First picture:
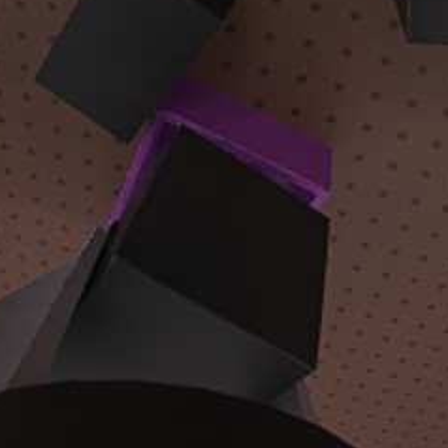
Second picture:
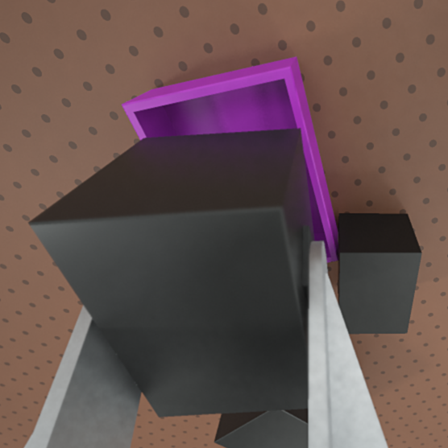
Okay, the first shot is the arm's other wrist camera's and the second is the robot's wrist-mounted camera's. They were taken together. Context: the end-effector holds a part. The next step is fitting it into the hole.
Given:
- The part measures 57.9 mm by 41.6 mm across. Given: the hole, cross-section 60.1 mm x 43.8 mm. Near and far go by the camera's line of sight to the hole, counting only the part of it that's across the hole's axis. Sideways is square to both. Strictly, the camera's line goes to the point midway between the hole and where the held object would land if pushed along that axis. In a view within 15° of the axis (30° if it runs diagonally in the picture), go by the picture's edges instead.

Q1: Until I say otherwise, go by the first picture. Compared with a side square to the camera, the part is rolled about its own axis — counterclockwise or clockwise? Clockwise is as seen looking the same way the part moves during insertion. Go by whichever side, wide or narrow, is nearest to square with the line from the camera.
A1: clockwise
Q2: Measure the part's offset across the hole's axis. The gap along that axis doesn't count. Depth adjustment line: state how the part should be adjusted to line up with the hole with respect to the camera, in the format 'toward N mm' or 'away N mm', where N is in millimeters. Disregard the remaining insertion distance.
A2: away 6.4 mm
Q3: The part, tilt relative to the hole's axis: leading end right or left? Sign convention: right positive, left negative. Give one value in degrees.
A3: 0
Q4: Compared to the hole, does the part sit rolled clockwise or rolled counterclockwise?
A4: clockwise
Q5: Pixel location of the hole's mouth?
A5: (196, 235)
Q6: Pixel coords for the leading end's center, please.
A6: (197, 244)
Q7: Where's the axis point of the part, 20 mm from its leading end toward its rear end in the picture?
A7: (178, 298)
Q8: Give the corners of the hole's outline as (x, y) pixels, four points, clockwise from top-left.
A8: (161, 118), (317, 195), (222, 325), (98, 268)
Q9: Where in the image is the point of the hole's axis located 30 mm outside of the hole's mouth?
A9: (168, 312)
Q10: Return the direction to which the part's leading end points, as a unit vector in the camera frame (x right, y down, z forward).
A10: [0.22, -0.63, 0.74]
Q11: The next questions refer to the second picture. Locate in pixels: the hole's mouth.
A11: (245, 194)
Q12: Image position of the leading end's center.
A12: (246, 227)
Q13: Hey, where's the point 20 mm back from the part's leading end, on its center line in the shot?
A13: (232, 264)
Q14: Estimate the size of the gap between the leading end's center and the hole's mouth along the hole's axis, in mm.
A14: 10.2
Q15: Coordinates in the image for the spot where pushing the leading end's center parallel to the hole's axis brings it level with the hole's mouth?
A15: (252, 212)
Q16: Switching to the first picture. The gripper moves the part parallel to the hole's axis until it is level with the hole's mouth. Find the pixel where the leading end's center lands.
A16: (205, 220)
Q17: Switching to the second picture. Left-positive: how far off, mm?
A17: -3.9 mm
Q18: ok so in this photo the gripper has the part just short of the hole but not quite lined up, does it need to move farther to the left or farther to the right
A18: farther to the left
